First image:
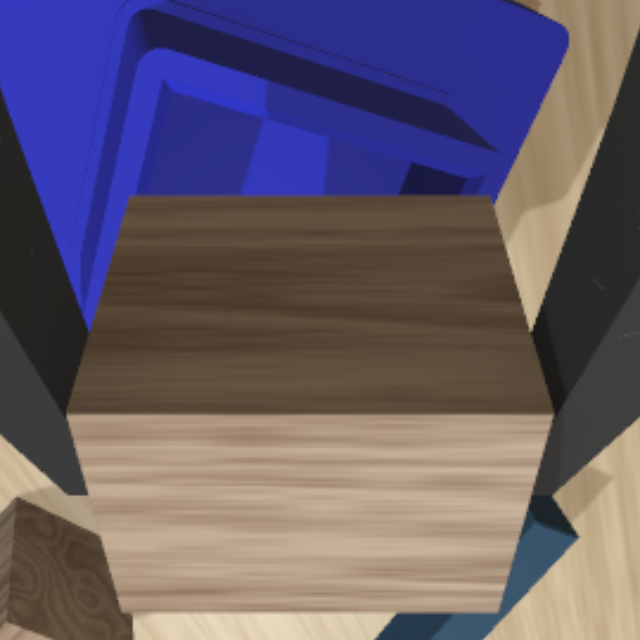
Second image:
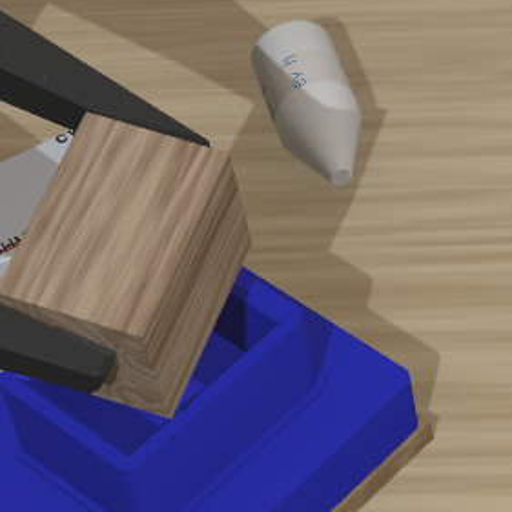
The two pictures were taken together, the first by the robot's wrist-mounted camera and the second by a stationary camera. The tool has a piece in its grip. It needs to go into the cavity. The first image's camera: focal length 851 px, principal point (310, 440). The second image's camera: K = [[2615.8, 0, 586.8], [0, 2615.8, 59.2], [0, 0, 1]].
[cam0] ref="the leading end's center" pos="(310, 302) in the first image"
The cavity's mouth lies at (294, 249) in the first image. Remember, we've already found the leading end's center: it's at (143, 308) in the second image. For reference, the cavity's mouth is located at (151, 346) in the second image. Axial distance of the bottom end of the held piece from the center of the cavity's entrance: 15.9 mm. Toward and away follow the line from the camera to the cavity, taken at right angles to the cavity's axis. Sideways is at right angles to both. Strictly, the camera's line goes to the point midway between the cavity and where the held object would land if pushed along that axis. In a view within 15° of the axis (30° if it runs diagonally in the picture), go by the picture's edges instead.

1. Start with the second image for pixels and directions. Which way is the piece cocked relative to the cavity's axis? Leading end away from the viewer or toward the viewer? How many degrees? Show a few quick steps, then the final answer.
Leading end at (143, 308)
30 mm back along its center line: (123, 250)
If it were straight, that would be at (121, 225)
The difference has a component of 22.3 px toward the viewer
At about 3.04 px/mm, that's 22.3 / 3.04 = 7.3 mm
Its back end leans asin(7.3 / 30) = 14° that way, so its leading end points away from the viewer
=> 14 degrees away

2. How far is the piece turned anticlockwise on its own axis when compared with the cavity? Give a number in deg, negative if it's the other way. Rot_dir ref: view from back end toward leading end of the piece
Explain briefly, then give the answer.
Across its leading end, its midline runs from (75, 287) to (212, 329)
Matched to the cavity, that would run from (90, 266) to (198, 350)
So it's rolled about 20° anticlockwise
=> 20

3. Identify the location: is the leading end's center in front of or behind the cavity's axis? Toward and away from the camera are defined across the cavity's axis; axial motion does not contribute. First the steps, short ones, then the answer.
The second image: leading end at (143, 308), cavity at (151, 346)
The first image: leading end at (310, 302), cavity at (294, 249)
Let g be the gap along the axis, d the offset away from the second image's camera, and s the offset to the right in the second image
s ≈ 0.6 mm
In the second image it looks 9.4 mm out along the axis: 0.67 g + 0.75 d = 9.4
In the first image it looks -1.3 mm across the axis (right is positive): 0.96 d + 0.28 s = -1.3
Solving: g = 15.7 mm, d = -1.5 mm
=> in front

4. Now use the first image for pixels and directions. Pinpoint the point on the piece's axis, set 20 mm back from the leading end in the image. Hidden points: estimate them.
(310, 389)

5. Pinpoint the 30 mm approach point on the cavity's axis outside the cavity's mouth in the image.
(337, 340)

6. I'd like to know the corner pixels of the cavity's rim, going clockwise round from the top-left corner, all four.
(173, 95), (471, 182), (387, 367), (119, 316)

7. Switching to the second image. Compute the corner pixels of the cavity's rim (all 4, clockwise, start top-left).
(25, 375), (173, 251), (276, 317), (128, 447)

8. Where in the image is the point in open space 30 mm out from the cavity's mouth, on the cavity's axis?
(129, 266)

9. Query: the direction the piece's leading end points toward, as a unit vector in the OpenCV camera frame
[0.01, 0.53, 0.85]

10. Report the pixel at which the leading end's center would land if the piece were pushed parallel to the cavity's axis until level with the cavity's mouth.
(155, 349)

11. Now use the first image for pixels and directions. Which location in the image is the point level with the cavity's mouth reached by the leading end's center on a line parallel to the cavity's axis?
(290, 258)

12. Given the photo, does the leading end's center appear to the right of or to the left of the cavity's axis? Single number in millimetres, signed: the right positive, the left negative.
-1.3

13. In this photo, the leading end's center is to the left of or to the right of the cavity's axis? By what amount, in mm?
1.3 mm left

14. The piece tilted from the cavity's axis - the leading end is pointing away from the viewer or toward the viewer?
toward

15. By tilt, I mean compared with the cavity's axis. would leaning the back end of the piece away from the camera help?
no
